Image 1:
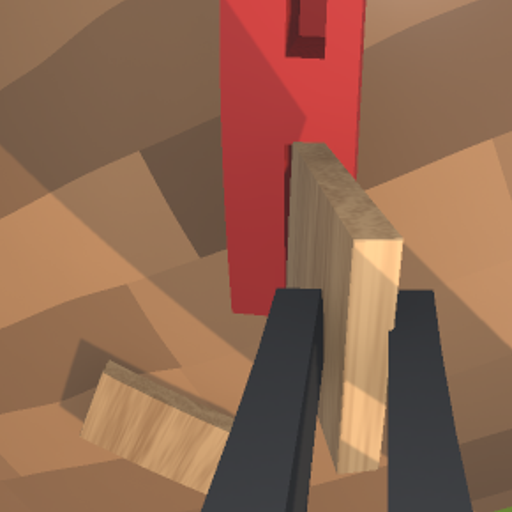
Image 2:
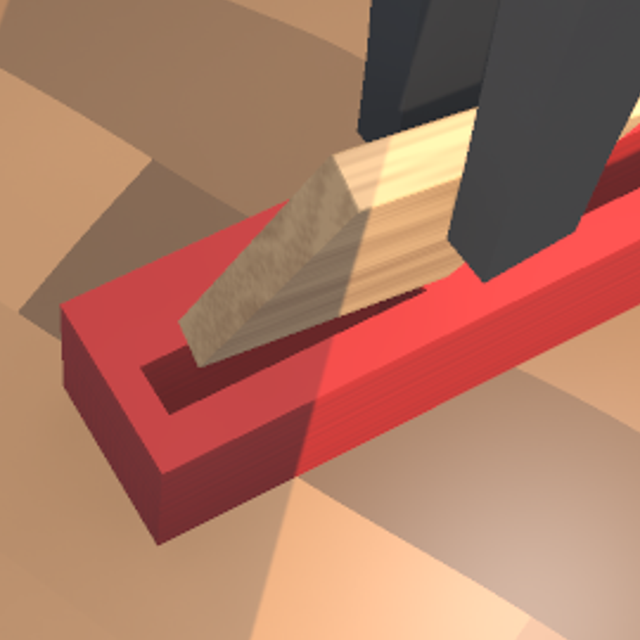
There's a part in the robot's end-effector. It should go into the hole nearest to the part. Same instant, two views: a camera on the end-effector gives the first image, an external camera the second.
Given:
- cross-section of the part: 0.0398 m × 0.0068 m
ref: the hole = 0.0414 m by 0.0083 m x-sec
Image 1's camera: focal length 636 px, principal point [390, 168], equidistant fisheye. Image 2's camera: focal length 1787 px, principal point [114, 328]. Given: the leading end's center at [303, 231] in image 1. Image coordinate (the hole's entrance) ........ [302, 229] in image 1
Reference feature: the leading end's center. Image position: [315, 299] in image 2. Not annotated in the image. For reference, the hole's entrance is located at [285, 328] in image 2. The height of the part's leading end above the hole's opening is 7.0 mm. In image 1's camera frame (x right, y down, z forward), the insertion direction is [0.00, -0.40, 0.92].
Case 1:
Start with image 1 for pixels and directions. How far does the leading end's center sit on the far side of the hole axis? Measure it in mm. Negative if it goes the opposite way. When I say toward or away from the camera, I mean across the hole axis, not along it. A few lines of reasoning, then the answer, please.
Image 1: leading end at [303, 231], hole at [302, 229]
Image 2: leading end at [315, 299], hole at [285, 328]
Let g be the gap along the axis, d the offset away from image 1's camera, and s the offset to the right in image 1
s ≈ 0.4 mm
In image 1 it looks 0.4 mm out along the axis: 0.5 g + 0.87 d = 0.4
In image 2 it looks 4.6 mm out along the axis: 0.5 g - 0.4 d - 0.77 s = 4.6
Solving: g = 7.0 mm, d = -3.5 mm
Answer: -3.5
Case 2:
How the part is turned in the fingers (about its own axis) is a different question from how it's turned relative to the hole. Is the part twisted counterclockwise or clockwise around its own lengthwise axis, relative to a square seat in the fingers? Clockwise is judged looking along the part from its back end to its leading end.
Clockwise
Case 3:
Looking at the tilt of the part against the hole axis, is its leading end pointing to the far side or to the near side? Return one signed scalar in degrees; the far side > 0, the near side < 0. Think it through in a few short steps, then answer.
Leading end at [303, 231]
50 mm back along its center line: [359, 352]
If it were straight, that would be at [266, 391]
The difference has a component of 47.4 px to the near side
At about 4.88 px/mm, that's 47.4 / 4.88 = 9.7 mm
Its back end leans asin(9.7 / 50) = 11° that way, so its leading end points to the far side
Answer: +11
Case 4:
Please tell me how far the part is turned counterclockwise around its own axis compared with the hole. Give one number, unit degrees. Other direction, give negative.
-3
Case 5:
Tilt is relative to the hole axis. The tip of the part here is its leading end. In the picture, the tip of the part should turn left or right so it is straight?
right
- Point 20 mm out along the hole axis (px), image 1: [290, 277]
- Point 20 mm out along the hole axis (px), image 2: [298, 251]
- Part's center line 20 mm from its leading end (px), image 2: [373, 246]
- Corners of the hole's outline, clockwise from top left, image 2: [139, 367], [394, 246], [427, 290], [169, 415]
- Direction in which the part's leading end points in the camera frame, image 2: [-0.26, 0.31, 0.91]
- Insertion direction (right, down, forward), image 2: [0.00, 0.49, 0.87]
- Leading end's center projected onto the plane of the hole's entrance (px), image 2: [310, 324]
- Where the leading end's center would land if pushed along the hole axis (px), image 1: [307, 216]
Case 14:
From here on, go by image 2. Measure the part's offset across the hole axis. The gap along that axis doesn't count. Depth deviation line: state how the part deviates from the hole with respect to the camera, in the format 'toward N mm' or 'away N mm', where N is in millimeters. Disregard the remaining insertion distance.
away 1.4 mm
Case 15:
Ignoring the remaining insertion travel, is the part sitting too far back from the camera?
Yes.
